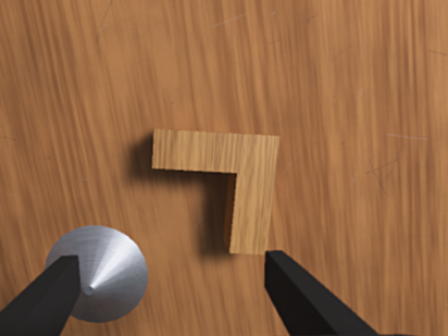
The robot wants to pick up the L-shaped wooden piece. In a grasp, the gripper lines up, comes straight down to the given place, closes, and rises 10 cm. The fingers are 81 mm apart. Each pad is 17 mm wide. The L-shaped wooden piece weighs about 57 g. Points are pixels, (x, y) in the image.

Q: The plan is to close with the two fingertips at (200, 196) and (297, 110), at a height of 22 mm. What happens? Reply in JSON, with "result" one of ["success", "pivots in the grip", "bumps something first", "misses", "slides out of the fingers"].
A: {"result": "success"}
